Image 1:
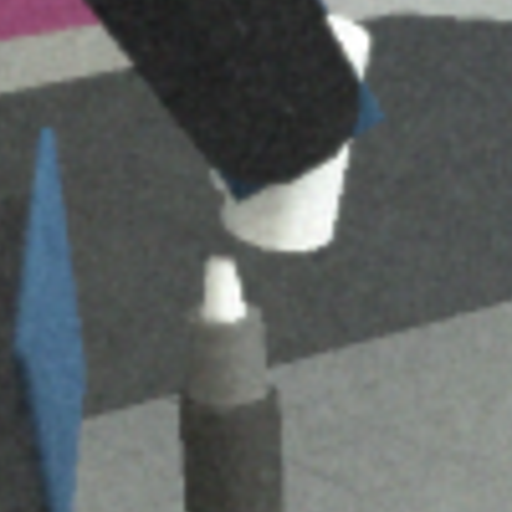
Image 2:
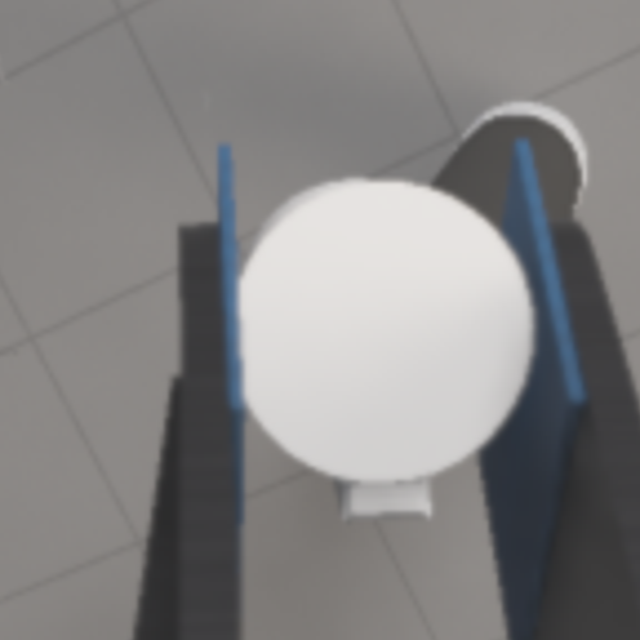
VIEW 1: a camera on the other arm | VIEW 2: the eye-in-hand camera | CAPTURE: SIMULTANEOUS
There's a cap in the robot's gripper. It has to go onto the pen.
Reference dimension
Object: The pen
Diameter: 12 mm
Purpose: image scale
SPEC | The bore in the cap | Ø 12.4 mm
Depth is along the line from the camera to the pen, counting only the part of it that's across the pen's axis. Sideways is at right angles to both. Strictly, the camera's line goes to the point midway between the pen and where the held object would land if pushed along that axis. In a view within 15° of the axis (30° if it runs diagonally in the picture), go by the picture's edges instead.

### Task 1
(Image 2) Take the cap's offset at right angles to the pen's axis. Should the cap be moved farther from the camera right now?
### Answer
Yes

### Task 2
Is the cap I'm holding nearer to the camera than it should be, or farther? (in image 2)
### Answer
It's nearer than it should be.

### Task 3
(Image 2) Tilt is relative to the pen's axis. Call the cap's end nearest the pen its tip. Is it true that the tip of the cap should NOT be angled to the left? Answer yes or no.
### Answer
yes

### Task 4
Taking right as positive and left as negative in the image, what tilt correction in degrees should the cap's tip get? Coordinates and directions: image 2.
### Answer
6°

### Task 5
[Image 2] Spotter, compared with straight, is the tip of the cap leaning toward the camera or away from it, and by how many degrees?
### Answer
Away from the camera, 15°

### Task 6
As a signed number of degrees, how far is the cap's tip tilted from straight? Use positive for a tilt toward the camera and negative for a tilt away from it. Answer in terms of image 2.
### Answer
-15°
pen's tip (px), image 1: (220,261)
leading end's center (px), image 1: (276,226)
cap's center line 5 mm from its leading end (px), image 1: (282,194)
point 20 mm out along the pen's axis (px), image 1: (211,119)
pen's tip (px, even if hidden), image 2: (396,406)
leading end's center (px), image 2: (354,298)
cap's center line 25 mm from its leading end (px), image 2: (376,327)
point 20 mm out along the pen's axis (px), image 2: (345,501)
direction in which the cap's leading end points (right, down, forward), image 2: [0.01, -0.16, 0.99]
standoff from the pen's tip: 3.7 mm
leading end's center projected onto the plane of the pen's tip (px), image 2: (363,285)
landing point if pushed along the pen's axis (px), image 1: (277,251)
